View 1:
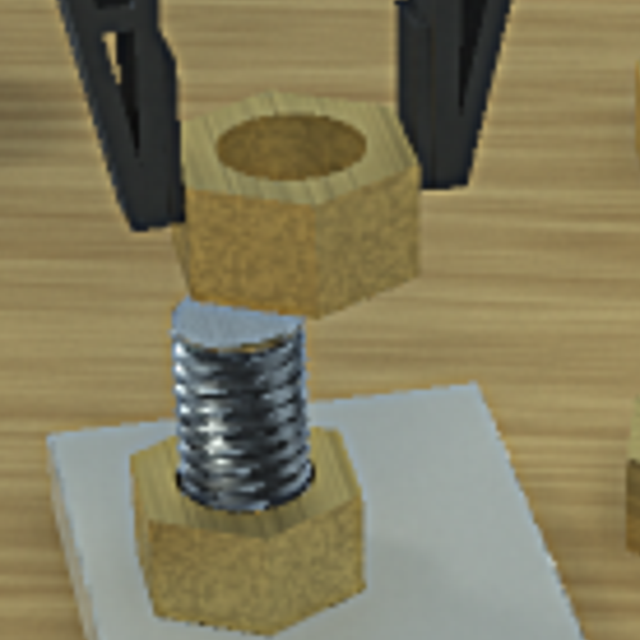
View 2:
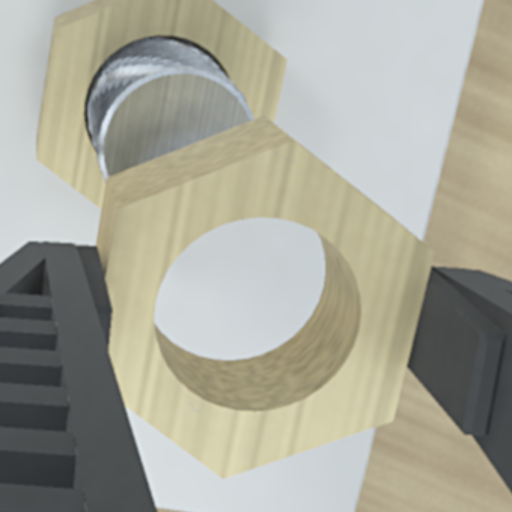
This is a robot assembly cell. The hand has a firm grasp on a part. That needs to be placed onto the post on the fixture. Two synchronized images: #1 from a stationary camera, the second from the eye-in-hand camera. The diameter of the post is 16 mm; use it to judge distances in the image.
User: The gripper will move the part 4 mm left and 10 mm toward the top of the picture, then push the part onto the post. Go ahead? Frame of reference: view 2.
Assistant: Yes. It's already straight, so go ahead.
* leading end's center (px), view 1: (294, 260)
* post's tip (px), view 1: (237, 313)
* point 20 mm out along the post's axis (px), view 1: (229, 152)
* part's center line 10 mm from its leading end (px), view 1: (291, 177)
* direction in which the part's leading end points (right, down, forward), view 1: [0.02, 0.76, 0.65]
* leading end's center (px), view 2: (231, 273)
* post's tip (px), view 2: (178, 147)
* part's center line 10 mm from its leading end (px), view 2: (249, 304)
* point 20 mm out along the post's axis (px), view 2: (201, 194)
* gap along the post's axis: 11 mm
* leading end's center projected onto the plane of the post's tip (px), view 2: (217, 243)
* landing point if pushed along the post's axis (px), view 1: (298, 345)
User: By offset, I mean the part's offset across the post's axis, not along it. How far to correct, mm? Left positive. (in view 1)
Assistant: 7 mm
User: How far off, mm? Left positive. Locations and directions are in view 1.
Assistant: -7 mm
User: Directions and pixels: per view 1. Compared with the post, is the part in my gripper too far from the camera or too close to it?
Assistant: It's too close to the camera.
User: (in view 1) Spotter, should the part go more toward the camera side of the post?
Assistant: No
